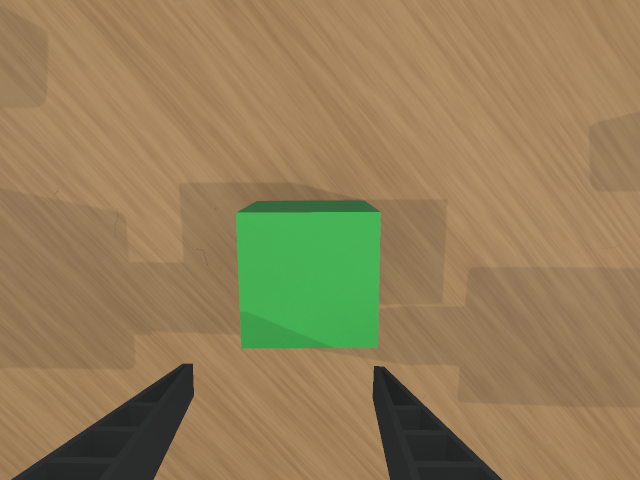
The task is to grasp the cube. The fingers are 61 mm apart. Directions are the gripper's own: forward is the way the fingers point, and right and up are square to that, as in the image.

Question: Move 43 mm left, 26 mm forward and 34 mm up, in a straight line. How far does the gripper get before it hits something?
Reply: About 13 mm

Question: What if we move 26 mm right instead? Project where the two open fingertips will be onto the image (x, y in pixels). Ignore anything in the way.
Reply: (271, 380) and (450, 383)

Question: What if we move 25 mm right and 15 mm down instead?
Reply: (266, 421) and (441, 423)

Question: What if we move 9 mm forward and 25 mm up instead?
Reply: (198, 299) and (372, 302)

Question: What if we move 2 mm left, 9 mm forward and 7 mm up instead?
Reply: (196, 348) and (365, 351)
